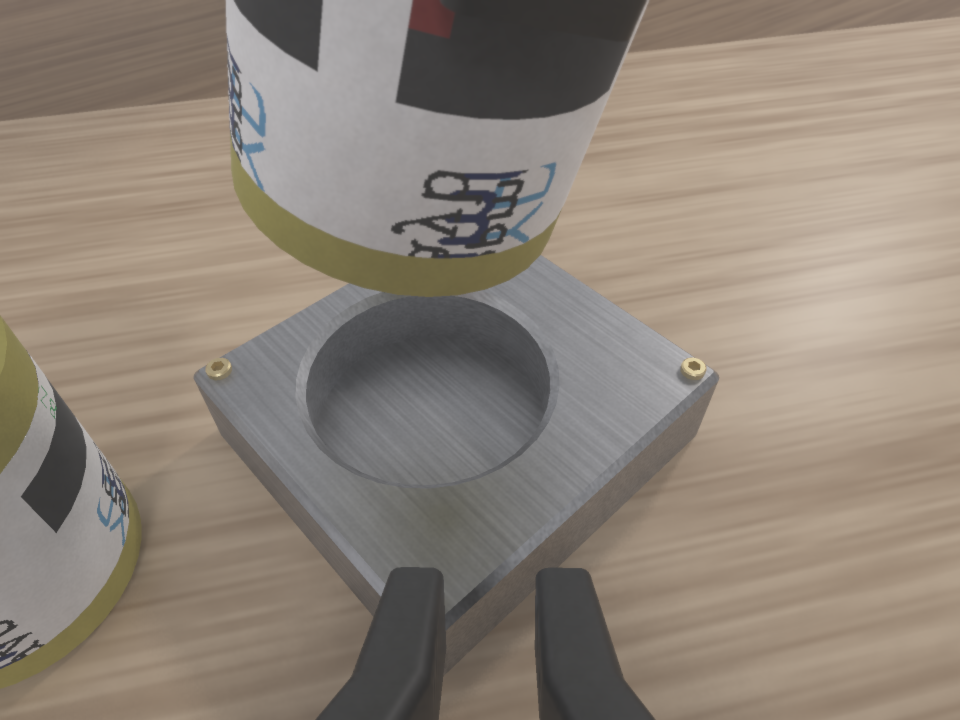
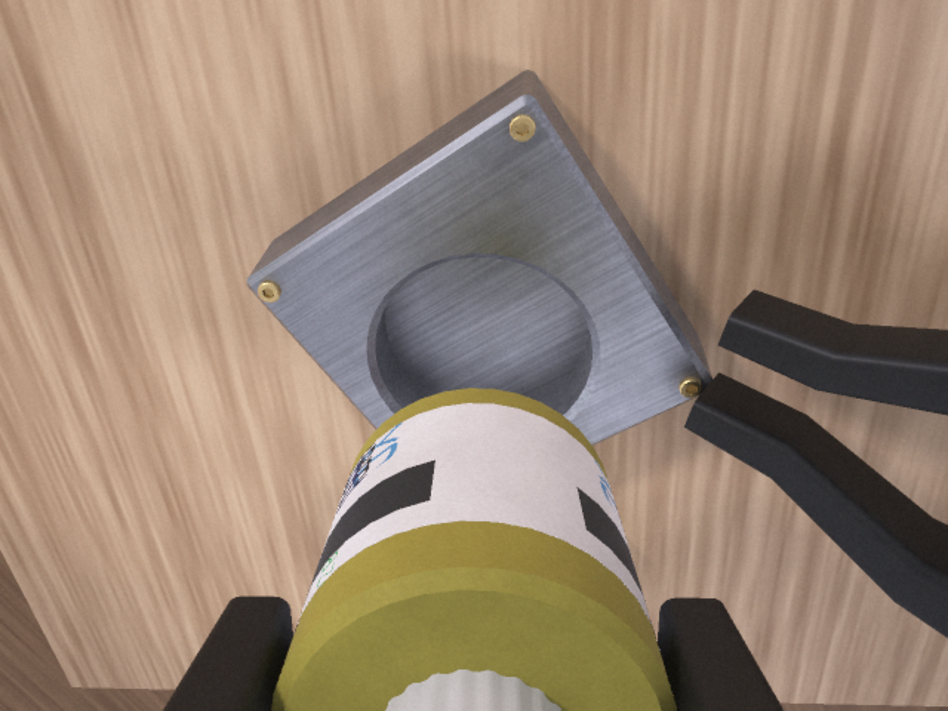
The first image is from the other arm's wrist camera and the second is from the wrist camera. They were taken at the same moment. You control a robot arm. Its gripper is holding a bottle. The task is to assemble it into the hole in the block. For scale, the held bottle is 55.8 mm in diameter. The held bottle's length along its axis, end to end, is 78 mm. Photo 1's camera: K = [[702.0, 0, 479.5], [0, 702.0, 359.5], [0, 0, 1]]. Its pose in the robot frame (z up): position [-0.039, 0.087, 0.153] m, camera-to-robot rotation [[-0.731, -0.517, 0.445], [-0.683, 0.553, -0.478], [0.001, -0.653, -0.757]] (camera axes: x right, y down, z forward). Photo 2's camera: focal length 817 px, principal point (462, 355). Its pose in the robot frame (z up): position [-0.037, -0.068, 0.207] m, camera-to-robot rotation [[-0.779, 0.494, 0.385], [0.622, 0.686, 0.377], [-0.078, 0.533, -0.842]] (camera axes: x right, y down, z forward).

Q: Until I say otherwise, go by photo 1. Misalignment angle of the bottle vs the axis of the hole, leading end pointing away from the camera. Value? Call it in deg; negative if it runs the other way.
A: +3

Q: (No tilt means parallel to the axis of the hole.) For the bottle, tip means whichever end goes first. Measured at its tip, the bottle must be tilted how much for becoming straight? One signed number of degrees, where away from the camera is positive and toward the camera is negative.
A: -3°

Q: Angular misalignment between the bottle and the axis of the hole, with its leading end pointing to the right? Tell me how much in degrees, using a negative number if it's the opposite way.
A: -14

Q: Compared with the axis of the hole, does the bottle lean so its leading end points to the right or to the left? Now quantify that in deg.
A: Left, 14°

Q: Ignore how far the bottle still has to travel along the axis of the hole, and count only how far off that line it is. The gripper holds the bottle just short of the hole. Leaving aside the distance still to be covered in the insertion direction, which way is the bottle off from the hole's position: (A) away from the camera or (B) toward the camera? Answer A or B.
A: B

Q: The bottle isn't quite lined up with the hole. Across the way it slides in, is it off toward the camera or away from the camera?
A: toward

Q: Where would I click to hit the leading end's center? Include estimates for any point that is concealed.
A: (398, 189)

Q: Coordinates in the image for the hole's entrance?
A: (428, 373)

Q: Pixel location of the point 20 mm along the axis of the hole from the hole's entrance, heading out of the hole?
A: (423, 314)

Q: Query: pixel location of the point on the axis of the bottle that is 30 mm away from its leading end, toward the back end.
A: (430, 23)

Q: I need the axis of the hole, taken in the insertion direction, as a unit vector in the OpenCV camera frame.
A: [0.00, 0.65, 0.76]

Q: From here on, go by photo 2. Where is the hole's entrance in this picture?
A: (482, 360)

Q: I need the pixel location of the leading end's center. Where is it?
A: (477, 507)

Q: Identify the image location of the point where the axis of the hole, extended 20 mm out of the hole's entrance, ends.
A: (477, 404)

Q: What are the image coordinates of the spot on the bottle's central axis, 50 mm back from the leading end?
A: (474, 670)

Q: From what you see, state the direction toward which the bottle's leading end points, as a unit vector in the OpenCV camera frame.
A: [0.03, -0.32, 0.95]

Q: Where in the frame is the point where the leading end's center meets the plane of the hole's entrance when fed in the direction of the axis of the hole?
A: (490, 368)

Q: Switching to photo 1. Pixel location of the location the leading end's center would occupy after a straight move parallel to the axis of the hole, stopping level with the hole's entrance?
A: (418, 382)
